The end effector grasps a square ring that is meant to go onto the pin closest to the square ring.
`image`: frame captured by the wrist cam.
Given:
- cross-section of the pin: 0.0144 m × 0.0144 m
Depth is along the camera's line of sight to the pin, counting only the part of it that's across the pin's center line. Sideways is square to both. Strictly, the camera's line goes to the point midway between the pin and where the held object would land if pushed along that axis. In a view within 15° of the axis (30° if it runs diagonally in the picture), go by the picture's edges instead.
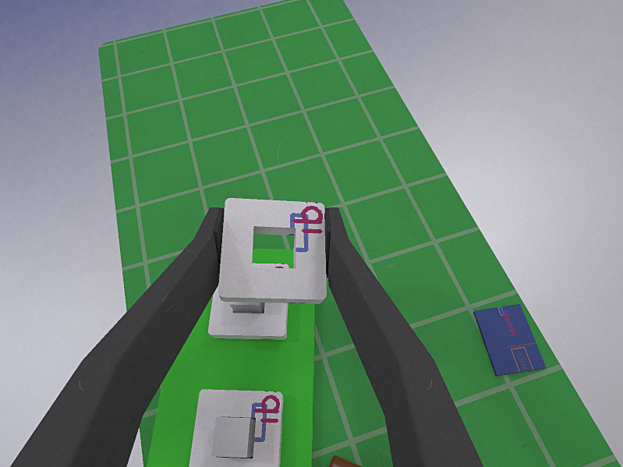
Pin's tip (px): (245, 290)
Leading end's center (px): (273, 253)
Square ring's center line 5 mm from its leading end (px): (274, 249)
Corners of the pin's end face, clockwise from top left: (232, 275), (262, 276), (259, 305), (229, 304)
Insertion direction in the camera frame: [0.04, 0.46, 0.89]
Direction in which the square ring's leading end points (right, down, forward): [-0.12, 0.36, 0.92]
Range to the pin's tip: 19.6 cm
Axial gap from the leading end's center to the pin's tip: 42.6 mm
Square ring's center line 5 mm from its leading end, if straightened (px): (271, 248)
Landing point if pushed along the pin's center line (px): (282, 290)
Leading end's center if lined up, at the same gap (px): (227, 253)

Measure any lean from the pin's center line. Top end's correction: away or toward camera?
away

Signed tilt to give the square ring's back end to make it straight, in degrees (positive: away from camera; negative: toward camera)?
+9°

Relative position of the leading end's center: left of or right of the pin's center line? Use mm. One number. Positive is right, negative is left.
16.2

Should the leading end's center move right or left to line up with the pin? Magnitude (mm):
Left, 16.2 mm

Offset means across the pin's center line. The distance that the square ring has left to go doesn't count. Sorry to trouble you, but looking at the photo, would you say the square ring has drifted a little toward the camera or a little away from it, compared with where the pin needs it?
toward

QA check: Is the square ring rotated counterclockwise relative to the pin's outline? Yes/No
Yes

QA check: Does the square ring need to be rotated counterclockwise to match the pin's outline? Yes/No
No
